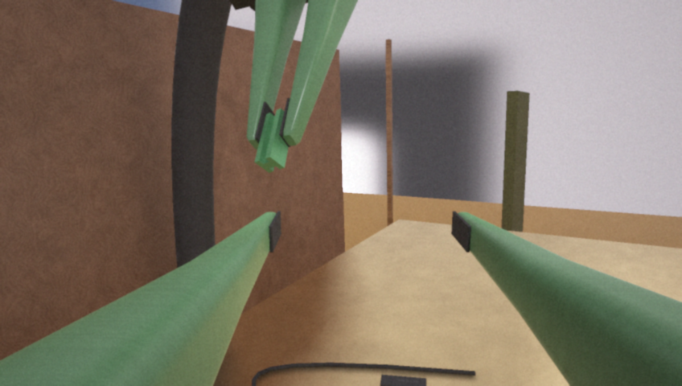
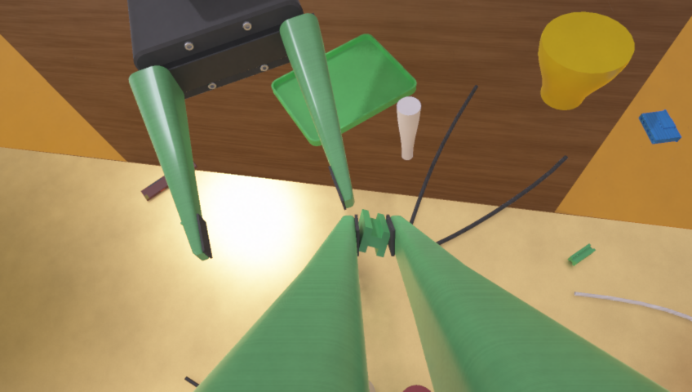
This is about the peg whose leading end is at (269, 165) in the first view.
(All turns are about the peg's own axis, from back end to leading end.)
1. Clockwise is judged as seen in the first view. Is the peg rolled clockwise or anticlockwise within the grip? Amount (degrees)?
Anticlockwise, 15°
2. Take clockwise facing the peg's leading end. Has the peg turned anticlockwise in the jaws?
Yes
